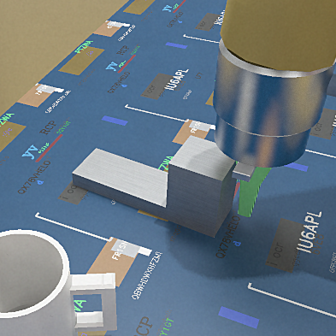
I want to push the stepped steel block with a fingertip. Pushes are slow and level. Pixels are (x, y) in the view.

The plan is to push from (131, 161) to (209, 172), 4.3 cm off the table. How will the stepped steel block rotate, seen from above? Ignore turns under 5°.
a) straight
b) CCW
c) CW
a
